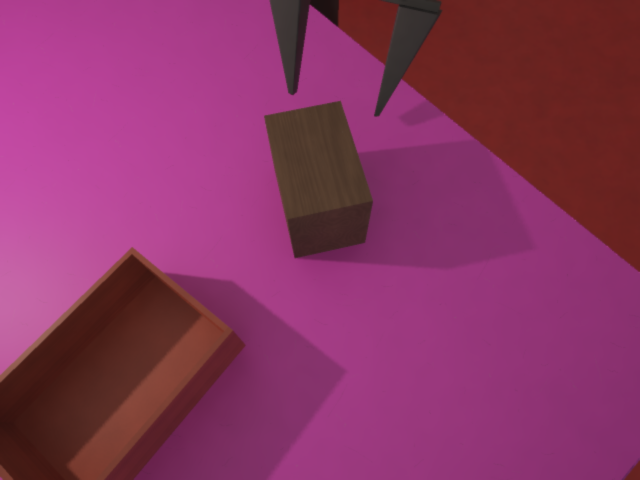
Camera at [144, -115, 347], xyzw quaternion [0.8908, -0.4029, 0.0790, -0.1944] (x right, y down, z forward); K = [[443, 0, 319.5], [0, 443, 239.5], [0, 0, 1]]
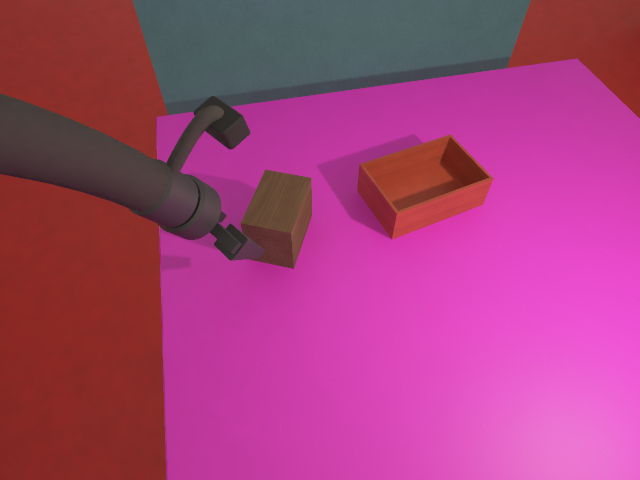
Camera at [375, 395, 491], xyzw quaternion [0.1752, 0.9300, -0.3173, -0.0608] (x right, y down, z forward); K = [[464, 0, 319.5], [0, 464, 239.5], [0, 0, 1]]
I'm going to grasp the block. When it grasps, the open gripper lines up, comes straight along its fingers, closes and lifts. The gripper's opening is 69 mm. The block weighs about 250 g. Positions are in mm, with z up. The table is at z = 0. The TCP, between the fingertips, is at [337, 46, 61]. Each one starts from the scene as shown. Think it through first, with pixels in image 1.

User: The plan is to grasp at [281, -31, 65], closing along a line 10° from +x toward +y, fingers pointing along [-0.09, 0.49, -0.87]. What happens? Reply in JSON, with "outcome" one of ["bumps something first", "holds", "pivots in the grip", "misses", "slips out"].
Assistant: Open fingertips: [340, 236] and [387, 165]
Their height above the table: 65 mm
Way in: clear.
The fingers overlap it by 10 mm from their tips.
They meet a corner or a slope.
That's too steep for friction to hold.
Answer: {"outcome": "slips out"}

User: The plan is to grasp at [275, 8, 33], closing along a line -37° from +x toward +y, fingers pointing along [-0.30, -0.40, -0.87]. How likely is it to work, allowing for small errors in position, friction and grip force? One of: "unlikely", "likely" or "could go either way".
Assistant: Open fingertips: [278, 204] and [361, 188]
Their height above the table: 33 mm
Way in: clear.
The fingers overlap it by 50 mm from their tips.
Width at the pads: 61 mm
Once gripped, the pads press on it head-on.
Weight: about 250 g
Center of mass: [316, 182]
The pads can hold that.
Answer: likely

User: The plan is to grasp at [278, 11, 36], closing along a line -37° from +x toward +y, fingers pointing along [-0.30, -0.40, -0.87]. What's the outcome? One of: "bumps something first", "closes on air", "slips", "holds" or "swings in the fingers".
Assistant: Open fingertips: [277, 198] and [360, 183]
Their height above the table: 36 mm
Way in: clear.
The fingers overlap it by 47 mm from their tips.
Width at the pads: 61 mm
Once gripped, the pads press on it head-on.
Weight: about 250 g
Center of mass: [316, 182]
The pads can hold that.
Answer: holds
